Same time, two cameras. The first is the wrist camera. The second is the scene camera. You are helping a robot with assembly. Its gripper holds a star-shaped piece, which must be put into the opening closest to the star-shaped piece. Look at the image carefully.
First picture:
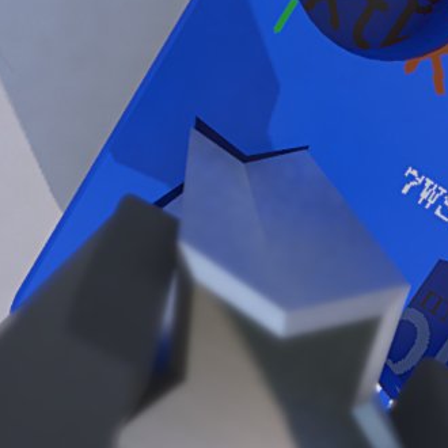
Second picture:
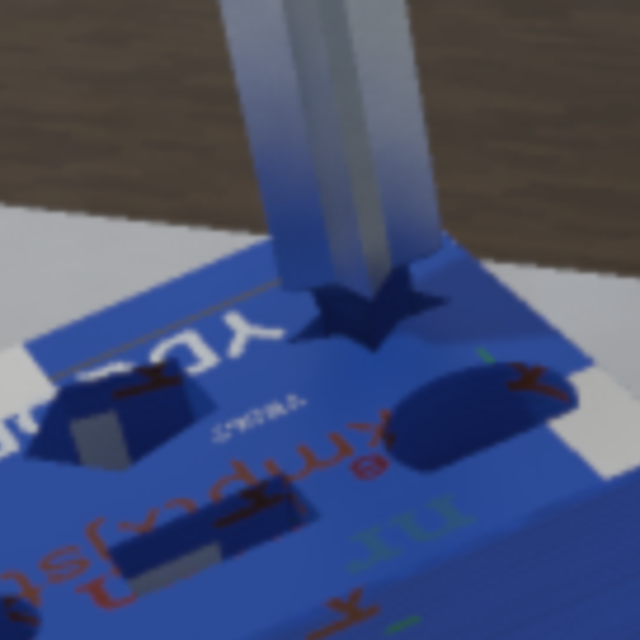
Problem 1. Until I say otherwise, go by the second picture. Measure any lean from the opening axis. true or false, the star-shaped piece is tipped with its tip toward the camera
false

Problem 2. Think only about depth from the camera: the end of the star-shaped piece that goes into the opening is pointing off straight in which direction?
Away from the camera

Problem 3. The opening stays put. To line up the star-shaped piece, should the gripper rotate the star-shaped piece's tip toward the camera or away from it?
Rotate the tip 2° toward the camera.

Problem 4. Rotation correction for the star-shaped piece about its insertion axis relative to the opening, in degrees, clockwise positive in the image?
+3
